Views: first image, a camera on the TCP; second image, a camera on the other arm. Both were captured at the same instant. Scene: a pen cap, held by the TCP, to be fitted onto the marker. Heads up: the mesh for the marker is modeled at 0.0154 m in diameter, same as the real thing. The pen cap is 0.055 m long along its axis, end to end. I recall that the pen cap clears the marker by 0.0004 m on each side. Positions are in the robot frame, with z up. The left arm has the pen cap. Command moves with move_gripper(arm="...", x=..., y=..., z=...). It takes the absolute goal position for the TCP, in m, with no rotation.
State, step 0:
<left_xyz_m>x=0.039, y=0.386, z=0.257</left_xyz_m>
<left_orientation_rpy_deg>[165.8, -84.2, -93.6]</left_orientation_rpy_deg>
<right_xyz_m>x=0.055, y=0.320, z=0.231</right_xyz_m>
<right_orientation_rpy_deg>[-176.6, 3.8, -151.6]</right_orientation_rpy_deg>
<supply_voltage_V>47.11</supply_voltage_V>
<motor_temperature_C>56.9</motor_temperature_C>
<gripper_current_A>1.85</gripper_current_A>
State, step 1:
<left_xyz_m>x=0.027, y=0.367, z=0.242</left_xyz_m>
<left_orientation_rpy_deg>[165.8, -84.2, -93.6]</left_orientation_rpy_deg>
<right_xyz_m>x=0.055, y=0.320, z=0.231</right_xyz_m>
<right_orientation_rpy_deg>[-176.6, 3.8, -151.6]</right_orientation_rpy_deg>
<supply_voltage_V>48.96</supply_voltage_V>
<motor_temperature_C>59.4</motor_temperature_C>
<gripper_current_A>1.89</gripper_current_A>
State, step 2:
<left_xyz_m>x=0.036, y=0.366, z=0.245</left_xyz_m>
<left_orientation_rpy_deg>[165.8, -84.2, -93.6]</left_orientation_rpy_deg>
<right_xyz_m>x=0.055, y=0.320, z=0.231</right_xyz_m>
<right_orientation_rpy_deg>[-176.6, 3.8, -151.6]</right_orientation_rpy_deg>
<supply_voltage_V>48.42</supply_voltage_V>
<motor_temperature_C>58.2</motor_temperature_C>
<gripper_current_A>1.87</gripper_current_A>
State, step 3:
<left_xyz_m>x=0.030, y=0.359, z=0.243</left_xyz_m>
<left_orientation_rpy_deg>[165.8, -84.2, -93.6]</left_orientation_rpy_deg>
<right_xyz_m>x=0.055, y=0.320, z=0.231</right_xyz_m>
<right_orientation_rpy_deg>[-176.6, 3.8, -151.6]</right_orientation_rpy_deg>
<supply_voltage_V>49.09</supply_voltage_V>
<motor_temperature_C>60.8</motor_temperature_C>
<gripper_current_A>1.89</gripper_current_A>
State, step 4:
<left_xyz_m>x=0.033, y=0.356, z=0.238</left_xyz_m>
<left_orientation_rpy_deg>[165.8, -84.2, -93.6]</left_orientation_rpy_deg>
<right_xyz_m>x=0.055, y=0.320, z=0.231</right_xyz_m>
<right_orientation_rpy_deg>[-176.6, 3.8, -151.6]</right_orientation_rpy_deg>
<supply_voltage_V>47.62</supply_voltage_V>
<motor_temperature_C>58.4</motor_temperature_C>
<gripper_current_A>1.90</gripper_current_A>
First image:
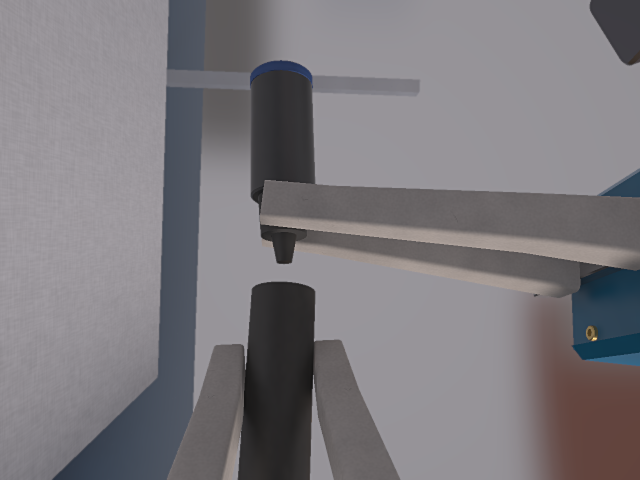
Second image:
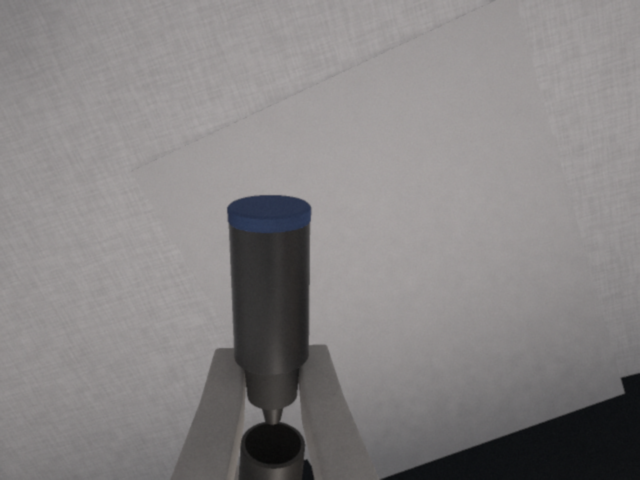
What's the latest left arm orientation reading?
[165.8, -84.2, -93.6]

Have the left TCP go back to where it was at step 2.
move_gripper(arm="left", x=0.036, y=0.366, z=0.245)
